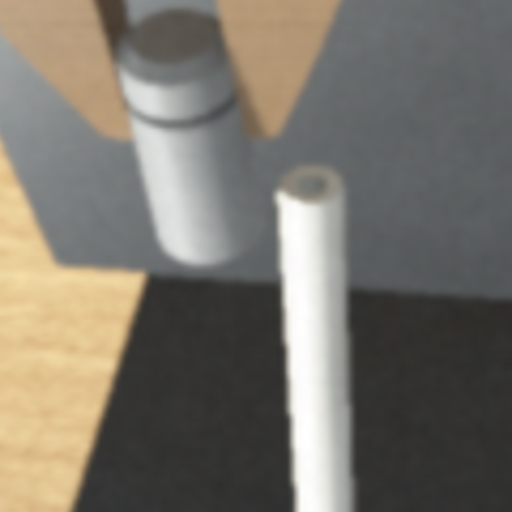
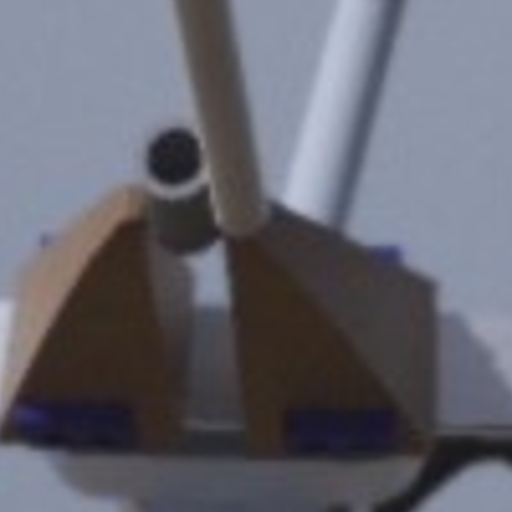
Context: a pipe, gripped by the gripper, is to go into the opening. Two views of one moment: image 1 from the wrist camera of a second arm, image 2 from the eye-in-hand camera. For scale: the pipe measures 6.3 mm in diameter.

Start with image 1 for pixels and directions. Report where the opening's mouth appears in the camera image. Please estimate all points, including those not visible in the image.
[211, 224]
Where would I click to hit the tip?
[311, 185]
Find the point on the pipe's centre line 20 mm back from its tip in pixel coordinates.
[317, 329]
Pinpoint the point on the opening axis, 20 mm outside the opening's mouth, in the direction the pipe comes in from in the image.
[237, 352]
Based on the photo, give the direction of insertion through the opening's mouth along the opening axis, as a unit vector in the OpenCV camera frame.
[-0.01, -0.70, -0.72]
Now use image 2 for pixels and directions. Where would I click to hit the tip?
[242, 211]
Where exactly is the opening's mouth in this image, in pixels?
[174, 156]
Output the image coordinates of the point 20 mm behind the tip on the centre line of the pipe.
[225, 129]
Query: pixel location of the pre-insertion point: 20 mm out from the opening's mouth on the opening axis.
[159, 94]
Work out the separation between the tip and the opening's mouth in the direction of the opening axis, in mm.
1.5 mm
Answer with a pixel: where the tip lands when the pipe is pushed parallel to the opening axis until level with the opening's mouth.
[242, 215]
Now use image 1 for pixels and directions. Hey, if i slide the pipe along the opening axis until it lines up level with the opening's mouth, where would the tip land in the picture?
[309, 174]
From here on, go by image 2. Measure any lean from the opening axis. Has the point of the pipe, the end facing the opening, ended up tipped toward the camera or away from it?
Toward the camera
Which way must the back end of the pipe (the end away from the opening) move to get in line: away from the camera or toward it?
Toward it
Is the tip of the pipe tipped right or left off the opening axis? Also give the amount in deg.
right, 0.3 degrees
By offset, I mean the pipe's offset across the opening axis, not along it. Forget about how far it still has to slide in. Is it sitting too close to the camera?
Yes
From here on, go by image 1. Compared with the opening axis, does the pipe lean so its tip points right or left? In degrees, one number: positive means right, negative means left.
4.3
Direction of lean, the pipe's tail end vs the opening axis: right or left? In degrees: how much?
left, 4.3 degrees
